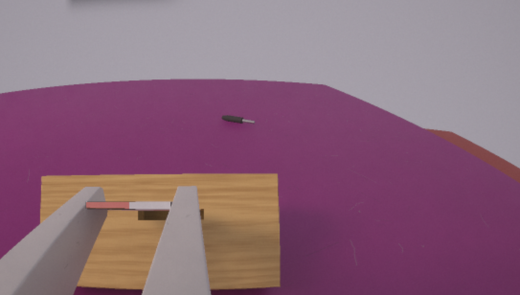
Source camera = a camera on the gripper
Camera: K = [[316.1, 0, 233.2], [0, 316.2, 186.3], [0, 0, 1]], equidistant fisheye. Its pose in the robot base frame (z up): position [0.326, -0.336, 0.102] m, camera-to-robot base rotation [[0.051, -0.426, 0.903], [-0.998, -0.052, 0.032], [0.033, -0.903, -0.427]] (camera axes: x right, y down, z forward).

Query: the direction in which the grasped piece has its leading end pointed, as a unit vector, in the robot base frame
[0.86, 0.04, -0.50]
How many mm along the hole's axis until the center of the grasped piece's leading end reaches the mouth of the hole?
Unclear when looking along the axis: about 0 to 13 mm. A look from the side would help.
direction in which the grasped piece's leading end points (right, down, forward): [-0.01, 0.08, 1.00]
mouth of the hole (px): (170, 214)
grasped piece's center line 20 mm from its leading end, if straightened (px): (144, 203)
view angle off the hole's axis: 7°
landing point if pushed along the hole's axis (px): (158, 209)
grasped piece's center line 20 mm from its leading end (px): (139, 206)
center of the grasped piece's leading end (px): (154, 207)
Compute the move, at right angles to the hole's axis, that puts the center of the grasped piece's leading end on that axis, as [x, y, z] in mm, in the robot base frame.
[-0.5, -4.7, -1.8]
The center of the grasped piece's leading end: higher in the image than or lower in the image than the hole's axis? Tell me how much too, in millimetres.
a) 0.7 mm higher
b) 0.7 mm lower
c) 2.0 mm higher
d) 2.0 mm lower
c
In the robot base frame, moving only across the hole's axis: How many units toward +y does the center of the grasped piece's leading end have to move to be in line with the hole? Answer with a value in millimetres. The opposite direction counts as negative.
-4.7
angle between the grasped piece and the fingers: 33°
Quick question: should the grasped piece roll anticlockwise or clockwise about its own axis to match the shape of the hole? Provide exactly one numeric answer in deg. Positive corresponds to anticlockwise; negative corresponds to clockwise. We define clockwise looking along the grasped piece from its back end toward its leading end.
0
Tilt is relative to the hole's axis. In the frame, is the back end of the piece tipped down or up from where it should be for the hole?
down
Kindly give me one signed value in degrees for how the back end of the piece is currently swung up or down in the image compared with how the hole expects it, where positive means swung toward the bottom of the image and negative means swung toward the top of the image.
+2°
